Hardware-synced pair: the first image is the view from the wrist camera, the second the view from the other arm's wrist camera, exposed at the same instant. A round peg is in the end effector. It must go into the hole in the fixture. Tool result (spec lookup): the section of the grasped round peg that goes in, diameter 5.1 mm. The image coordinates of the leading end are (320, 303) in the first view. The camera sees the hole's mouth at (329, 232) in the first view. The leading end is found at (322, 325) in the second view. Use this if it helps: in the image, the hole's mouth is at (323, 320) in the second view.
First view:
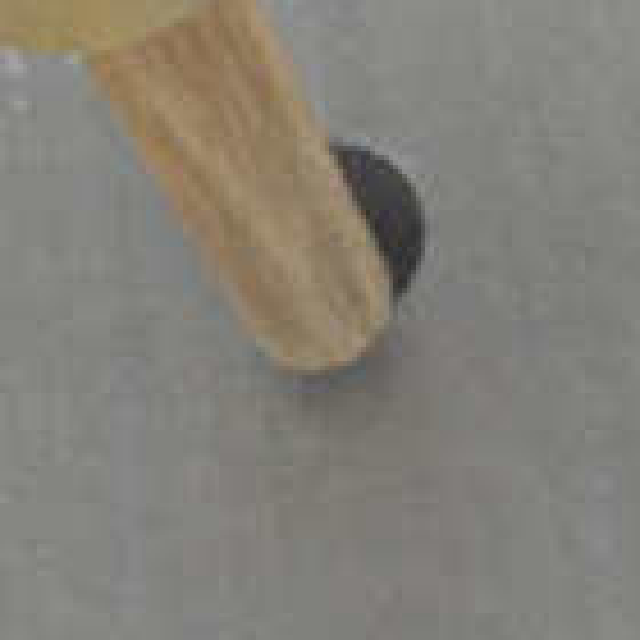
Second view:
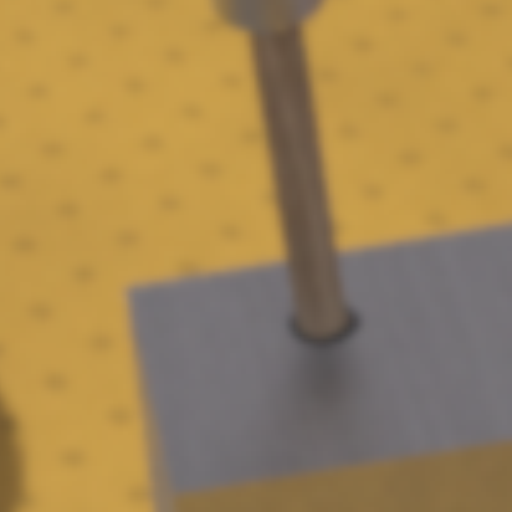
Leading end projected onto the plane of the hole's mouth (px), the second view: (324, 342)
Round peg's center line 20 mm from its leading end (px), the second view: (298, 170)
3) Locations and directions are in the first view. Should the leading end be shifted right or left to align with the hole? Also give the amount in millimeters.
1 mm right
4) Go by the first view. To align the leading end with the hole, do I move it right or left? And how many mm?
1 mm right
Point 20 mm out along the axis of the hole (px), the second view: (313, 167)
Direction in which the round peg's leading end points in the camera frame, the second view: [0.24, 0.76, 0.60]
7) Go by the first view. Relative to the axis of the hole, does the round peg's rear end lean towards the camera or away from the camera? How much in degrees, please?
1 deg away
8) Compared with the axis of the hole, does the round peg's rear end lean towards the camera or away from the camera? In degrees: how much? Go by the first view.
1 deg away
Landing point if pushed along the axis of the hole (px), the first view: (325, 321)
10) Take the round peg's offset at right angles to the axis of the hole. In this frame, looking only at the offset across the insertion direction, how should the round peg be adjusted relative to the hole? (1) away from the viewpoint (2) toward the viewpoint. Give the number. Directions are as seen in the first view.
1
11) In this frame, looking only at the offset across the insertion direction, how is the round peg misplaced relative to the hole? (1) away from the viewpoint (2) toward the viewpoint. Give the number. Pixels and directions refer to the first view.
2
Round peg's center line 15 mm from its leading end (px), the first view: (247, 170)
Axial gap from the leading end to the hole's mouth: 2 mm
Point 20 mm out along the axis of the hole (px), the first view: (276, 43)
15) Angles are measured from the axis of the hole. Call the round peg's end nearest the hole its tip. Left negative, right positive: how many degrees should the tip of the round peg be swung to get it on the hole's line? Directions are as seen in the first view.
-4°
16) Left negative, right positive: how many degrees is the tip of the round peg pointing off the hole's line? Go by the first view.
4°
